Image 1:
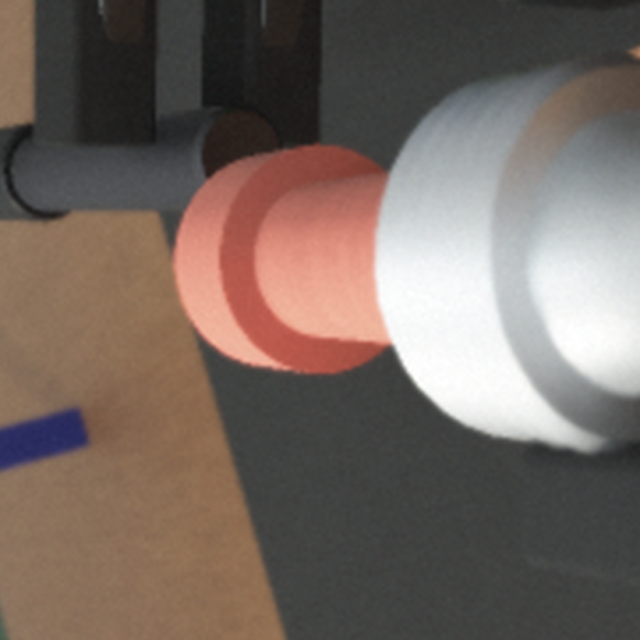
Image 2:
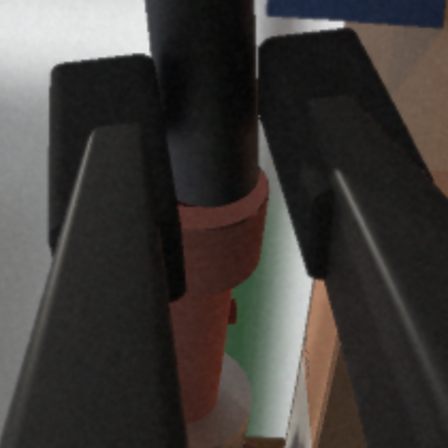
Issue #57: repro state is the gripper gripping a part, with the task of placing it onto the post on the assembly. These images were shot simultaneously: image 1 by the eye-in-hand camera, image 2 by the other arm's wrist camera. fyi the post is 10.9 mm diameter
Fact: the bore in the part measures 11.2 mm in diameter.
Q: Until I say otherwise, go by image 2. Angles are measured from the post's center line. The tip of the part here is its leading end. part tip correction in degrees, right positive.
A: -7

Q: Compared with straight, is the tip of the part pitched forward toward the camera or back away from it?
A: The tip is pitched back away from the camera.

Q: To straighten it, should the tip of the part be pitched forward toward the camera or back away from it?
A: The tip should be pitched forward toward the camera.

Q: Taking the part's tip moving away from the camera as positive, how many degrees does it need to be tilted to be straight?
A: -3°

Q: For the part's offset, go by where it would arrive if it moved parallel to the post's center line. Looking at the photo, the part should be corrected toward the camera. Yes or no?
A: Yes

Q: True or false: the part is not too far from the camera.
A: False

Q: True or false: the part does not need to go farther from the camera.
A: True

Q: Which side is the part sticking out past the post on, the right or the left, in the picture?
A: left
